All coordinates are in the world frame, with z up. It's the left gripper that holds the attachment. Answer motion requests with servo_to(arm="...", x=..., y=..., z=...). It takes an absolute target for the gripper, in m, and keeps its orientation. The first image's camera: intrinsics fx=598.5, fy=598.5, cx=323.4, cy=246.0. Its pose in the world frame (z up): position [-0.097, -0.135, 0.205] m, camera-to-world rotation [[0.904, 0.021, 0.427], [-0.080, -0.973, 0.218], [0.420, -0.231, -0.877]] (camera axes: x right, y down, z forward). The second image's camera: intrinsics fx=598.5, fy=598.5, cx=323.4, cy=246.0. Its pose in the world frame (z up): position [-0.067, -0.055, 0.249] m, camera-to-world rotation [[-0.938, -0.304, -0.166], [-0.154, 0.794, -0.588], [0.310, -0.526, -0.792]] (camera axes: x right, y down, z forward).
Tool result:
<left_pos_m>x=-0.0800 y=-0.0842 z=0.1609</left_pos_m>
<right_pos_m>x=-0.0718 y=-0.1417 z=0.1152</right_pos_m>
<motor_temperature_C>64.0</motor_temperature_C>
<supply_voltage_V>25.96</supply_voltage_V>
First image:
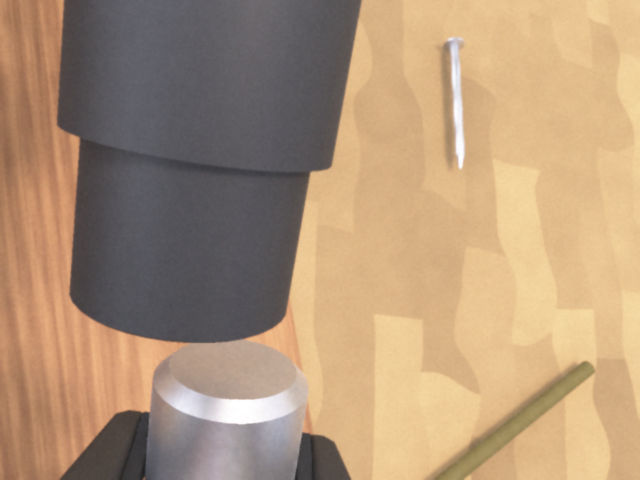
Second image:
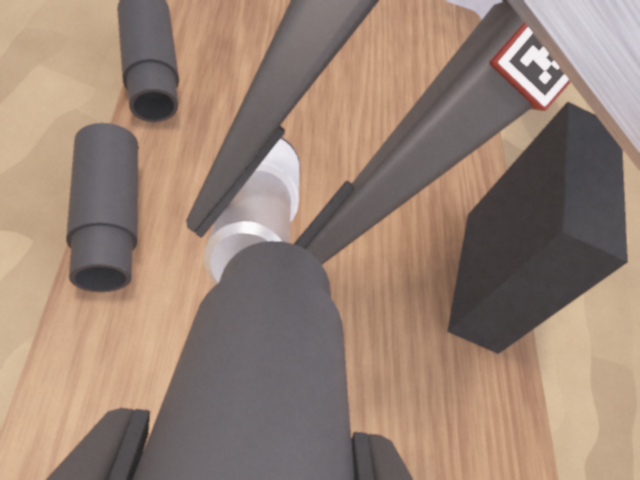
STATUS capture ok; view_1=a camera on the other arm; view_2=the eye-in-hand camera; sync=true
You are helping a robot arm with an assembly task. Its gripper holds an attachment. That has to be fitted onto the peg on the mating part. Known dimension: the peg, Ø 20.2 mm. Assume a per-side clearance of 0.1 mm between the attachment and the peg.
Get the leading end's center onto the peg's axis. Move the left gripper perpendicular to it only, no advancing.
servo_to(arm="left", x=-0.0723, y=-0.0838, z=0.1603)
